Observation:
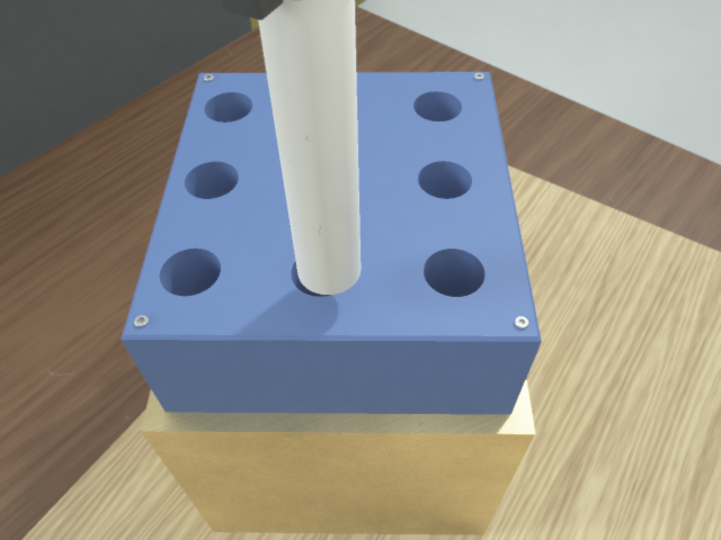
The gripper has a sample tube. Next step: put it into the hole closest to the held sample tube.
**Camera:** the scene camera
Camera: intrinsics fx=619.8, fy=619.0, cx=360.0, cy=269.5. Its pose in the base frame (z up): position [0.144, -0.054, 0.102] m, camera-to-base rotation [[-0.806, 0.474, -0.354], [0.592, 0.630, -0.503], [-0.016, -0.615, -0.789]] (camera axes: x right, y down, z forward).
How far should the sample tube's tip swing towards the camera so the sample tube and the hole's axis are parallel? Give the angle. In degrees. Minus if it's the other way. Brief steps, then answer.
Tip at (329, 271)
50 mm back along its center line: (318, 142)
If it were straight, that would be at (318, 142)
The difference has a component of 0.0 px closer to the camera
At about 2.77 px/mm, that's 0.0 / 2.77 = 0.0 mm
Its tail end leans asin(0.0 / 50) = 0° that way
Answer: 0

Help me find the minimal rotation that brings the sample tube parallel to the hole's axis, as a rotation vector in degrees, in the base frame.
[0, 0, 0]

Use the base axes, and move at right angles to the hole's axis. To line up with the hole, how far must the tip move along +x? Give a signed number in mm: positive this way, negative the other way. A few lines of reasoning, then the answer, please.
Move right ≈ -2.5 mm, along [-0.87, 0.50, 0.00]
Move farther from the camera ≈ 8.4 mm, along [-0.50, -0.87, 0.00]
x: -2.5 × -0.87 + 8.4 × -0.5 = -2.0 mm
Answer: -2.0

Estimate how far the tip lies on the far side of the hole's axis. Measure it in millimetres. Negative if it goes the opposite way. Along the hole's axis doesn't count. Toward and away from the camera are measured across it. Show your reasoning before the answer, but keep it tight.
Tip at (329, 271), hole at (321, 271)
Gap along the axis ≈ 10.7 mm
Pushed straight in, it lands at (331, 291)
Its miss has a component of 20.9 px closer to the camera
Scale that way ≈ 2.49 px/mm
Offset = 20.9 / 2.49 = 8.4 mm
Answer: -8.4

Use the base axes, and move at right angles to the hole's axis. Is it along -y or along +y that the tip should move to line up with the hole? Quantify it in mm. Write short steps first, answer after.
Move right ≈ -2.5 mm, along [-0.87, 0.50, 0.00]
Move farther from the camera ≈ 8.4 mm, along [-0.50, -0.87, 0.00]
y: -2.5 × 0.5 + 8.4 × -0.87 = -8.6 mm
Answer: -y, 8.6 mm

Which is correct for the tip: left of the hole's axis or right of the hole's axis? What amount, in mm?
Right, 2.5 mm

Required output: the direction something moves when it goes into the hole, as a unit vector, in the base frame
[0.00, 0.00, -1.00]

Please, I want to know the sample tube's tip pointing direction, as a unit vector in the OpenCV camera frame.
[0.02, 0.61, 0.79]

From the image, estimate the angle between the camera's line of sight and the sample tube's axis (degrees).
38°
